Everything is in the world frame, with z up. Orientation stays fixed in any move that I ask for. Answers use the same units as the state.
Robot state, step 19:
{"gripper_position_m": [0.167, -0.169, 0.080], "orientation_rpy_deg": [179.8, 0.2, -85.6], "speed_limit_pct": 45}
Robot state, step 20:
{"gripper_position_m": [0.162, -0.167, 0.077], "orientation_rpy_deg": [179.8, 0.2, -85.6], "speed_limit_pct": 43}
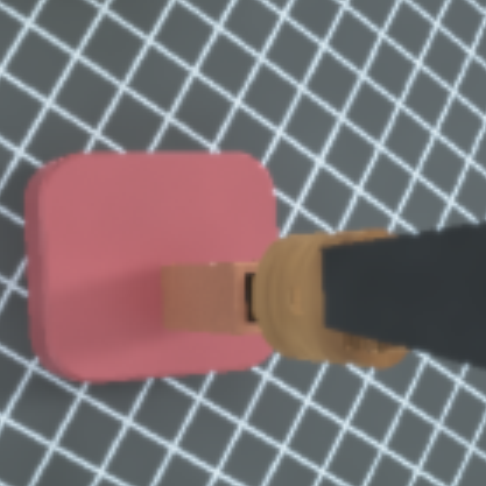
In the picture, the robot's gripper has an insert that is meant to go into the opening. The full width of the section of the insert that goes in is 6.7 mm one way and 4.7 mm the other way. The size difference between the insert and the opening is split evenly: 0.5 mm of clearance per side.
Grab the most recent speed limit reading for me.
43%

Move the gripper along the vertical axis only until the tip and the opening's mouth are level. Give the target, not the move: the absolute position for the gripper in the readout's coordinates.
[0.162, -0.167, 0.076]

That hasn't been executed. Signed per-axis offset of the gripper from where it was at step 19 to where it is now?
[-0.005, 0.002, -0.003]
